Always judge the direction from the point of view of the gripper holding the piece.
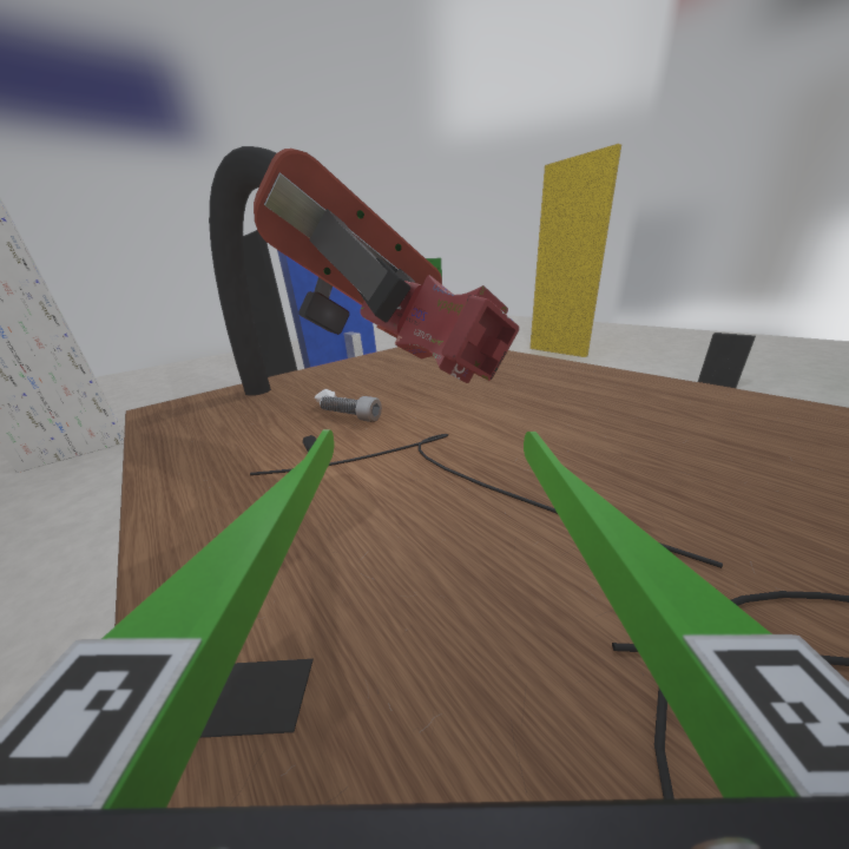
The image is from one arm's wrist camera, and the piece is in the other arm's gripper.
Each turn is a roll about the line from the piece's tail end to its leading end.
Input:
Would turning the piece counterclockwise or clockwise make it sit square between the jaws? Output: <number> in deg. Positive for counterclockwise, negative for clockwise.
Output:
3
